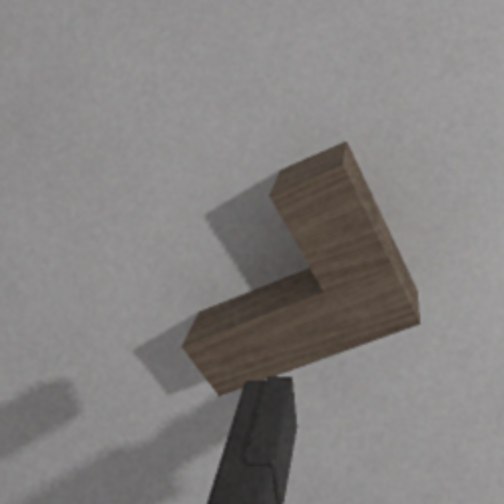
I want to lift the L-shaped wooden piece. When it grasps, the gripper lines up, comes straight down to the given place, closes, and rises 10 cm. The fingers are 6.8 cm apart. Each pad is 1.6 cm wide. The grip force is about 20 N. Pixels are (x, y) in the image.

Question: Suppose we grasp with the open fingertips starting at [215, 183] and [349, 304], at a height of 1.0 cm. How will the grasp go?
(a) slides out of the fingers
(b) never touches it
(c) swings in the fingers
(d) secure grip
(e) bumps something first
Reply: e
